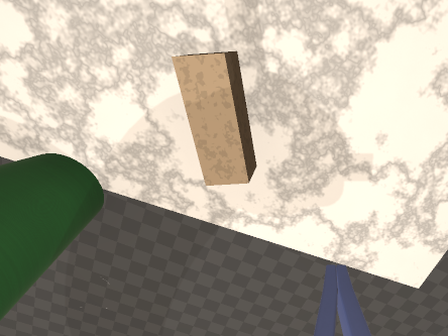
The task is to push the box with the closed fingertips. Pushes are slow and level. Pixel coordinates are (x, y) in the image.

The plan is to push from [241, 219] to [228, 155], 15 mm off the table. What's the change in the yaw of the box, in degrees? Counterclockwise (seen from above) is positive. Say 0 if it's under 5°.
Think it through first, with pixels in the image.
In the image, it goes mostly up.
The center of mass is at [221, 120].
The push's line passes through the center of mass.
Pushing up, through the center of mass, slides it with almost no turn.
Answer: 0
